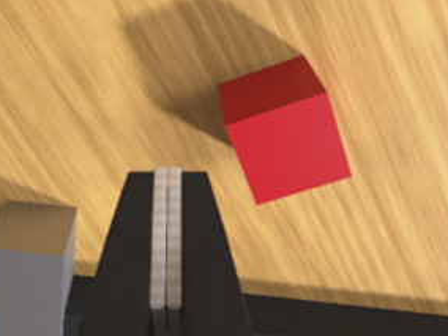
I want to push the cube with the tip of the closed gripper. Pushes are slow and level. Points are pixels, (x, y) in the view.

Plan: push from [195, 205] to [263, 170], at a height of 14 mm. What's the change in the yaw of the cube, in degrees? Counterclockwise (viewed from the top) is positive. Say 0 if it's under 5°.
24
